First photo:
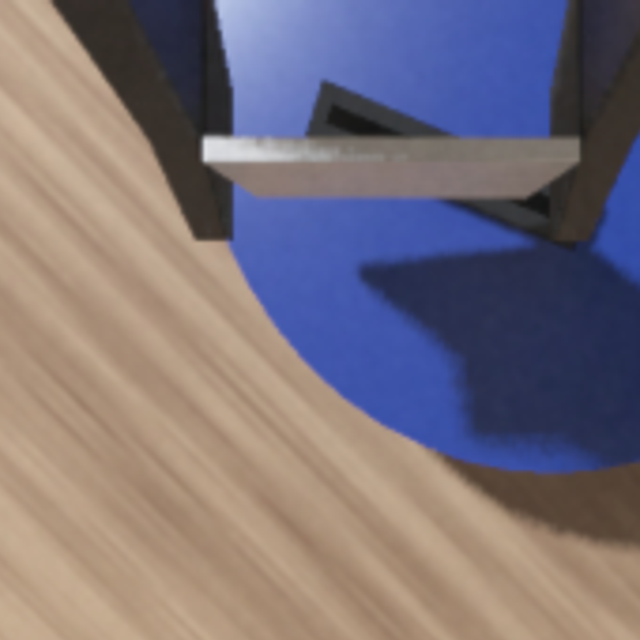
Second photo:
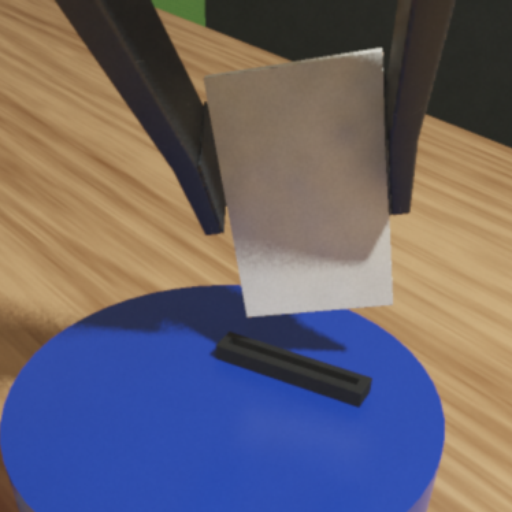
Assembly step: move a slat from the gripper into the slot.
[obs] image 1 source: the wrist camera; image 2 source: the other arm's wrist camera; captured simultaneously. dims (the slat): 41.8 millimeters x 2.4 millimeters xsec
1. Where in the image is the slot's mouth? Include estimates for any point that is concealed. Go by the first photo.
x=447, y=163
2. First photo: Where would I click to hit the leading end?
x=391, y=189
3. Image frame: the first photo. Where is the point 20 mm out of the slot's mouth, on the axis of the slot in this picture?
x=428, y=143
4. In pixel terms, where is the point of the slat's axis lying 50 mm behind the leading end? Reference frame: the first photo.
x=391, y=160
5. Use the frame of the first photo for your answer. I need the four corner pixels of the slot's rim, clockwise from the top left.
x=331, y=103, x=570, y=204, x=562, y=224, x=325, y=123
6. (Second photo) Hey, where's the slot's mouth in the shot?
x=292, y=360
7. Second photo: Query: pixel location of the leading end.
x=318, y=309
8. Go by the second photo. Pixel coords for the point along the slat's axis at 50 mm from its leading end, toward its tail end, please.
x=298, y=127
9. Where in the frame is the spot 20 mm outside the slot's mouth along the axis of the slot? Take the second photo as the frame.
x=295, y=302
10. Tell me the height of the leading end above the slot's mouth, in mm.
14.8 mm
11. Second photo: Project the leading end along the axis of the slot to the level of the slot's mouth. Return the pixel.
x=315, y=351
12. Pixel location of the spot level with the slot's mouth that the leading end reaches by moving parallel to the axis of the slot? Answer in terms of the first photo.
x=407, y=201
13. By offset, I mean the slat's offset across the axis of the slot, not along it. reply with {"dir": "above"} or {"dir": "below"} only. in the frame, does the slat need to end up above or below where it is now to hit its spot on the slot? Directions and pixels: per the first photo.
{"dir": "above"}
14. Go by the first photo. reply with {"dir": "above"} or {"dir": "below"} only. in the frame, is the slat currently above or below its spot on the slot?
{"dir": "below"}
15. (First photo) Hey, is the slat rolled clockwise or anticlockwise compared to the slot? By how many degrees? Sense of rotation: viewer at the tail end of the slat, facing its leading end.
Anticlockwise, 21°
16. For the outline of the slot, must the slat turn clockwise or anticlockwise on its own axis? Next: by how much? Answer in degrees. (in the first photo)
Clockwise, 21°
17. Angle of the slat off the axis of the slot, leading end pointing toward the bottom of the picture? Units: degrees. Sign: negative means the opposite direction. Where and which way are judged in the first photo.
-3
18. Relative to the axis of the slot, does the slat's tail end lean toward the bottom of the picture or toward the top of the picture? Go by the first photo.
Down
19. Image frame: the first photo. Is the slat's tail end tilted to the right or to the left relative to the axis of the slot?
Right
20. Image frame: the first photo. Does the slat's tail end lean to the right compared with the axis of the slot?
Yes
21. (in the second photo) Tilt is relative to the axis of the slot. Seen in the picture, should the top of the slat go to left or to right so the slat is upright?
right
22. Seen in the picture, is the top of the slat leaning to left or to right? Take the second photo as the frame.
left
